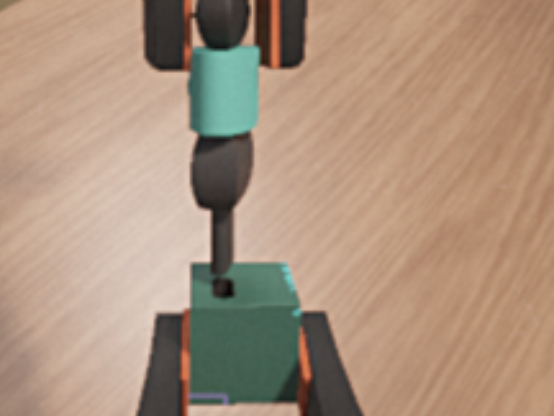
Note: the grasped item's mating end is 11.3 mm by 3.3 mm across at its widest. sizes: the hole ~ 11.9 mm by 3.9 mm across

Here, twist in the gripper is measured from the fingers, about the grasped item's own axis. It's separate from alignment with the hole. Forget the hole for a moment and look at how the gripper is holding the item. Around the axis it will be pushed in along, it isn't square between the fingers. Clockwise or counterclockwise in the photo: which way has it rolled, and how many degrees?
clockwise, 27 degrees
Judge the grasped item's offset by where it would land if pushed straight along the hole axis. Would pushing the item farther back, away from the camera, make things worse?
Yes
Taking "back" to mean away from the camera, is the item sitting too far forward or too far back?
too far back
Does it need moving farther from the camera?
No.
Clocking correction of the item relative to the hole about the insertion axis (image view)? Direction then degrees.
CCW 12 deg
